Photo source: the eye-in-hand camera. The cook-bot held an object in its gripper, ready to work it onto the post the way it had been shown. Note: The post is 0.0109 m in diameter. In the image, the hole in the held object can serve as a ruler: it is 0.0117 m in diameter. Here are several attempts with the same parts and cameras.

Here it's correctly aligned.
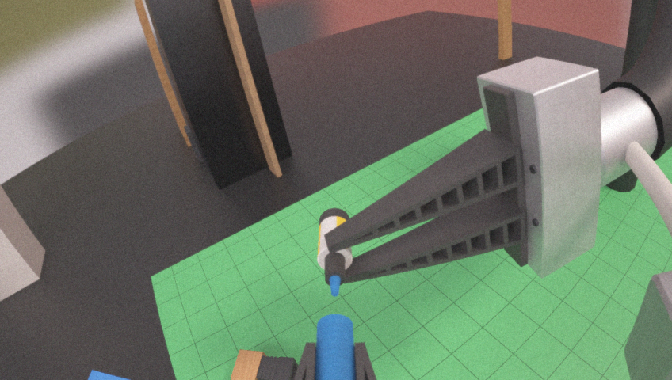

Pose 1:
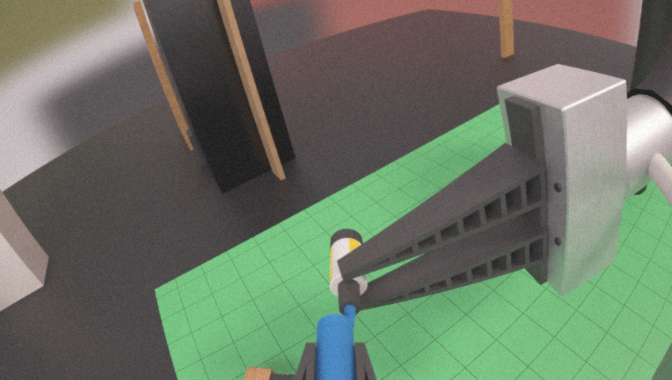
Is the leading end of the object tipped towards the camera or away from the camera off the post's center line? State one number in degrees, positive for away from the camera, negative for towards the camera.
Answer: 0
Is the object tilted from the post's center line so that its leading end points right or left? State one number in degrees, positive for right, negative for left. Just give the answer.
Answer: 0
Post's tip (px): (350, 325)

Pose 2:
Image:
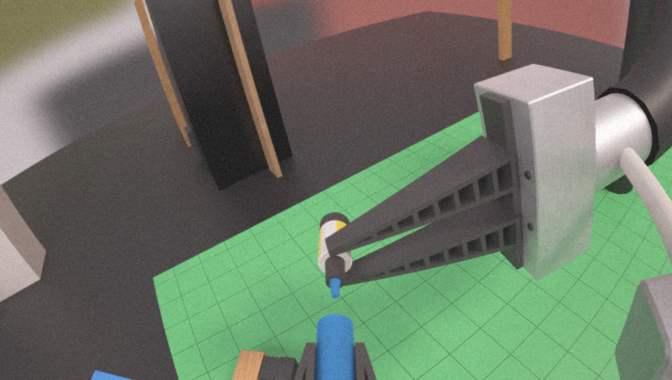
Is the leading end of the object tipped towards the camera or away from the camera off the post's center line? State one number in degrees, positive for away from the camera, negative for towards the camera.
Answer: 0
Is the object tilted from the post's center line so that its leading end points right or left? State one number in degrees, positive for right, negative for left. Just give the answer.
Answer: 0
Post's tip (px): (335, 296)

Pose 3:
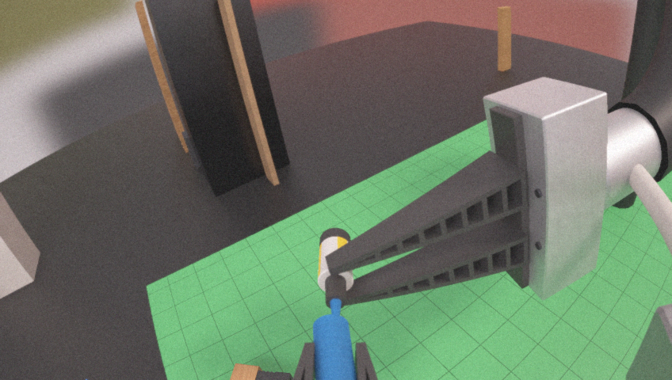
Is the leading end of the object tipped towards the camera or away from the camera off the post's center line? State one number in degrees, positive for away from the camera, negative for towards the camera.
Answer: 0
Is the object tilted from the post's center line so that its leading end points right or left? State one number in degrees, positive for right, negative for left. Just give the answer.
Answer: -4
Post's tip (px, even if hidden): (335, 317)

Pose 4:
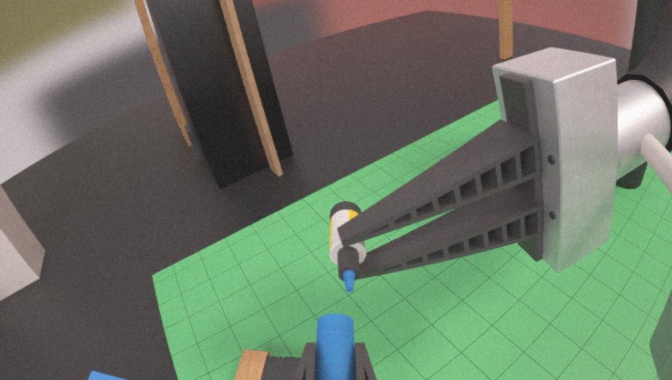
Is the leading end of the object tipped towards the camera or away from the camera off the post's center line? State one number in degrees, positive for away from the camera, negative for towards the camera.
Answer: -17
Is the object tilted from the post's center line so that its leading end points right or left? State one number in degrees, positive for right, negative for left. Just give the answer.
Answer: 1
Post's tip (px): (349, 289)
